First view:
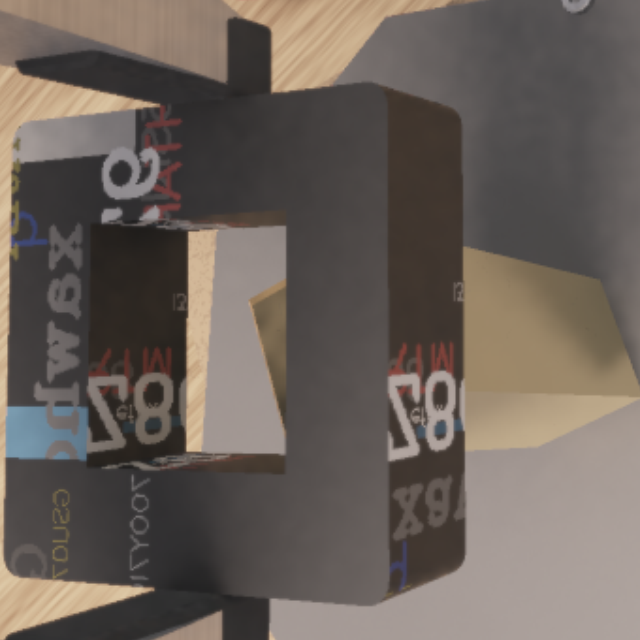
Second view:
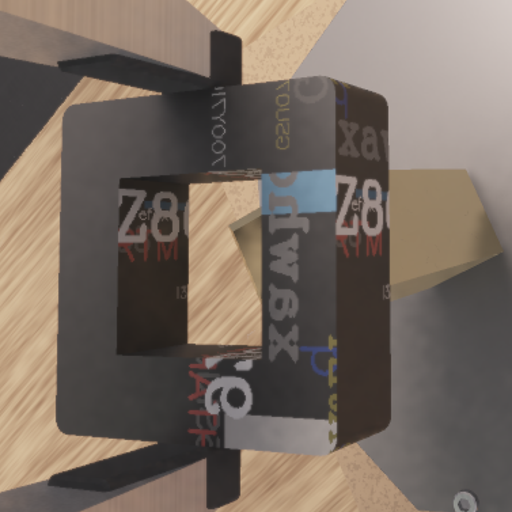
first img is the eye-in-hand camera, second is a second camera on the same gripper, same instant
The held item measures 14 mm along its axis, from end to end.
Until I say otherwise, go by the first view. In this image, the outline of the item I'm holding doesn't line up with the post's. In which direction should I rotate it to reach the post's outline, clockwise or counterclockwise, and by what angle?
Counterclockwise, 23°.
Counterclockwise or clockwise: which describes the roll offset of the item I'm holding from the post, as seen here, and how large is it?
Clockwise, 23°.
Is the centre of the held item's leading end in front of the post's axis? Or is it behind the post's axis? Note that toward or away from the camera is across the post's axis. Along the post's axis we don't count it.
in front
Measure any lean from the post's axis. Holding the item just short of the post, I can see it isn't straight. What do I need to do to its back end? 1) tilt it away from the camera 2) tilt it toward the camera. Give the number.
1
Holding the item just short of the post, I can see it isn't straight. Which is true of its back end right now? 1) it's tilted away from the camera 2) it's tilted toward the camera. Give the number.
2
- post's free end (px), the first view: (324, 341)
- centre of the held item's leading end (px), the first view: (276, 339)
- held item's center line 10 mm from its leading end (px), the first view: (213, 341)
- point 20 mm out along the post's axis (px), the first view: (200, 330)
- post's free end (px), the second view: (293, 257)
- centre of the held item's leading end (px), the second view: (253, 262)
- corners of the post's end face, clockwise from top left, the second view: (233, 231), (313, 185), (356, 284), (273, 327)
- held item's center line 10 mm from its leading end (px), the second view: (208, 263)
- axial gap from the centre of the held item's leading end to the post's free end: 9.5 mm
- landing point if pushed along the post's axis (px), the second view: (288, 255)
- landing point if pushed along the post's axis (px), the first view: (330, 343)
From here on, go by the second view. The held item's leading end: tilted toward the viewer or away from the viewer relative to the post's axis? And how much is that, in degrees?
2° toward
